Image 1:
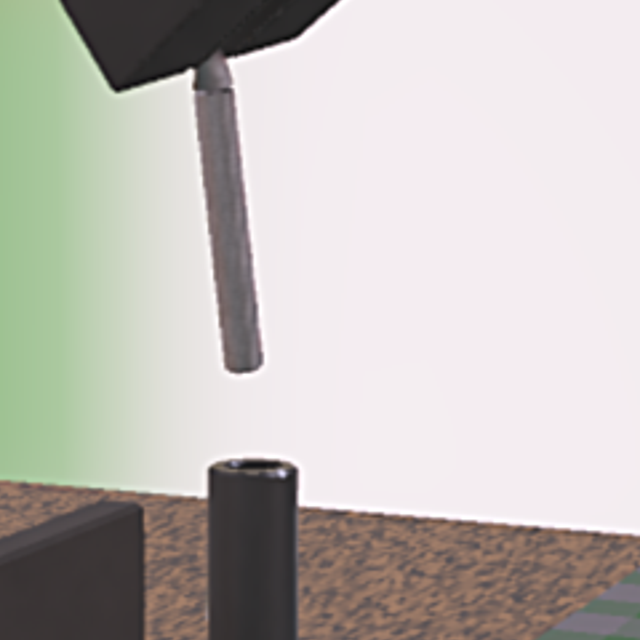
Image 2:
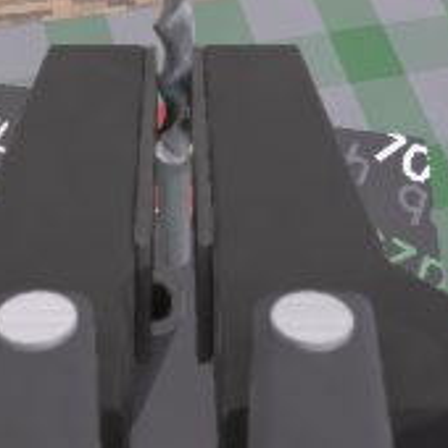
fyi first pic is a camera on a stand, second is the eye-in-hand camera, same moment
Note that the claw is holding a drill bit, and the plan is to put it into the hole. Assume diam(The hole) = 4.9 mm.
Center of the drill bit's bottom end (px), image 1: (244, 369)
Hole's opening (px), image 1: (252, 465)
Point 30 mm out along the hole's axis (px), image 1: (252, 133)
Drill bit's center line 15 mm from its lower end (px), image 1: (226, 208)
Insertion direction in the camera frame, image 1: [0.02, 0.98, 0.22]
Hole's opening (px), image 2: (152, 299)
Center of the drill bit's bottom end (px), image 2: (173, 255)
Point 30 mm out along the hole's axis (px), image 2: (195, 185)
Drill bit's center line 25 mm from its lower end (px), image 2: (173, 150)
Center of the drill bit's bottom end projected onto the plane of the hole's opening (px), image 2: (162, 284)
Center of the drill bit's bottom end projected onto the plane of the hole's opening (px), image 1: (244, 460)
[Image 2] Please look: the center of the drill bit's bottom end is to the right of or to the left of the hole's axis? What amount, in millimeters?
0.5 mm right
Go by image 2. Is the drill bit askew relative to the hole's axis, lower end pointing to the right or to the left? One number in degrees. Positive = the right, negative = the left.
+9
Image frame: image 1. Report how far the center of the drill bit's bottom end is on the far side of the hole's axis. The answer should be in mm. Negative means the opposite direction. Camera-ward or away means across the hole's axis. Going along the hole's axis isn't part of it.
+2.2
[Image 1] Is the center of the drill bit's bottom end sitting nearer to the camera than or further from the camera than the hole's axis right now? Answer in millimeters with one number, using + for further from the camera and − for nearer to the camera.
+2.2
